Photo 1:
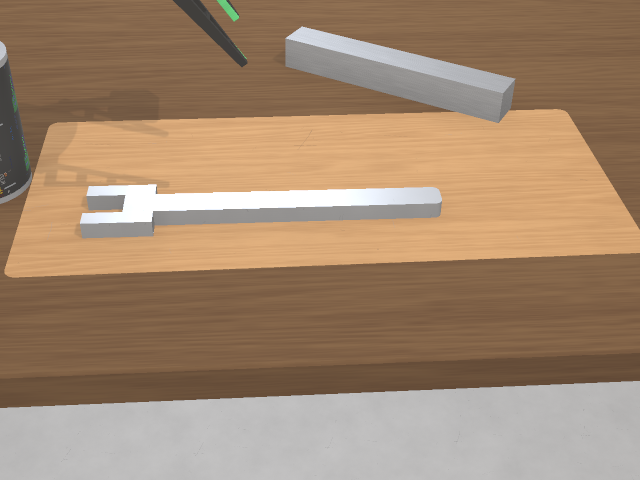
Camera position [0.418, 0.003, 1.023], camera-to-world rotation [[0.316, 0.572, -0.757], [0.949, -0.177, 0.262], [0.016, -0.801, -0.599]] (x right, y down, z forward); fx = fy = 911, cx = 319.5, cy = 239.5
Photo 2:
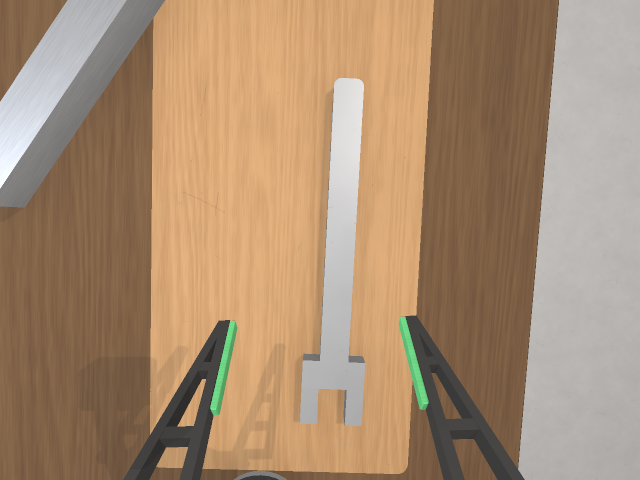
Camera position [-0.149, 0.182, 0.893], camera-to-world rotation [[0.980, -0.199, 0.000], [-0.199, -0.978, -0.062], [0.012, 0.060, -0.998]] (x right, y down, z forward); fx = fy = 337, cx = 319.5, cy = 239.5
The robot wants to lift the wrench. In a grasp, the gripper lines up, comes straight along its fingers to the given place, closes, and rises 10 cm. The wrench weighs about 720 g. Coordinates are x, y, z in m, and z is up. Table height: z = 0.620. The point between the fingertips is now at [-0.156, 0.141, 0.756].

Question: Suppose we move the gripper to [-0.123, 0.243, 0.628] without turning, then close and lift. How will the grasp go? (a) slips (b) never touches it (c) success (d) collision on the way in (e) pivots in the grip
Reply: e

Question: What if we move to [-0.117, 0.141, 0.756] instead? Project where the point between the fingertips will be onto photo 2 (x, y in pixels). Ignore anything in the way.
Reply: [410, 303]

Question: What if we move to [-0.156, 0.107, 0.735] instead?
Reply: [331, 375]

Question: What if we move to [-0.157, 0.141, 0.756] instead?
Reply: [316, 322]
